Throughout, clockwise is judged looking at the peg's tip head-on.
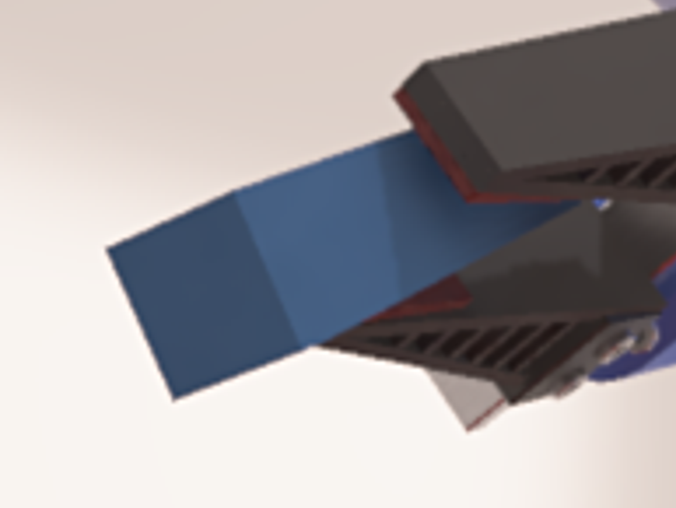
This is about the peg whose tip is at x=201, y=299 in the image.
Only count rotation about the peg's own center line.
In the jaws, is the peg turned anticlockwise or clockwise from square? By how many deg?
18° clockwise

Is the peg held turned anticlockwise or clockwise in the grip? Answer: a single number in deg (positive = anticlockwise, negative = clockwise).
-18
